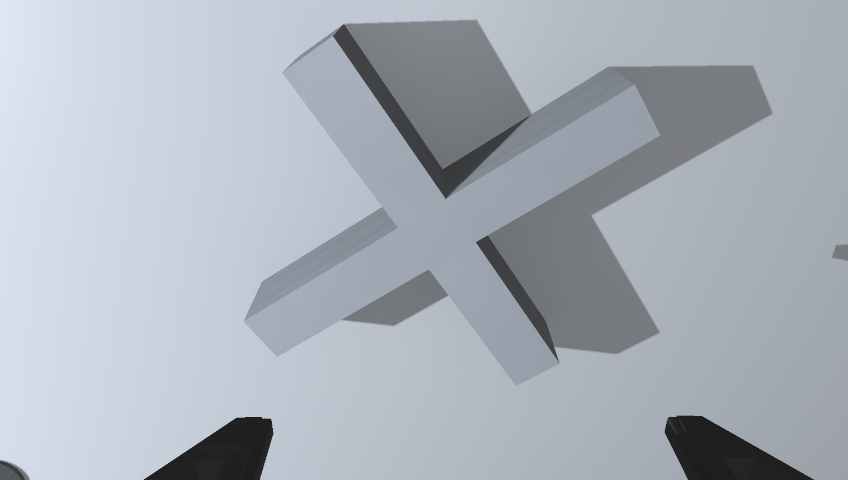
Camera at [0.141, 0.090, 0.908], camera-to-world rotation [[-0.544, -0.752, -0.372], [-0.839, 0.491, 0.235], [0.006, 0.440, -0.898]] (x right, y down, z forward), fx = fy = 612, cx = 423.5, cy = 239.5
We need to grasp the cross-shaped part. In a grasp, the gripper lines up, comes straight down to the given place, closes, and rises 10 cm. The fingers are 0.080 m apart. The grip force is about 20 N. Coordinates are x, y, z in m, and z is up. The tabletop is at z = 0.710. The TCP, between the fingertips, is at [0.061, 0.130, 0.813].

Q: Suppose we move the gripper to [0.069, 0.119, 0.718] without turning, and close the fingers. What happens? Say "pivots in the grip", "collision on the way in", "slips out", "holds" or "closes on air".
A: holds

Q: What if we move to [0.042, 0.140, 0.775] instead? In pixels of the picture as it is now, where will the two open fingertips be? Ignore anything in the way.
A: [320, 387] and [610, 386]

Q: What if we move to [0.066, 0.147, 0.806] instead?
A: [207, 418] and [573, 417]
